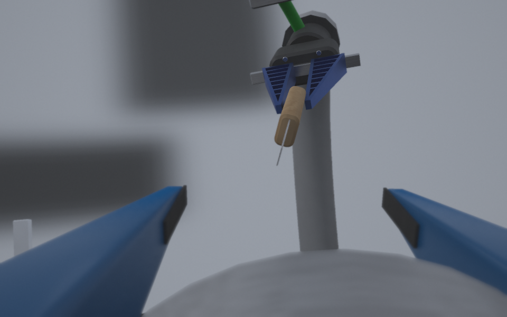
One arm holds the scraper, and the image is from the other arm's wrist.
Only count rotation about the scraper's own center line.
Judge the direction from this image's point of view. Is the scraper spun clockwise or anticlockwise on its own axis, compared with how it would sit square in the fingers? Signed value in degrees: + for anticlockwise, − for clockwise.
-25
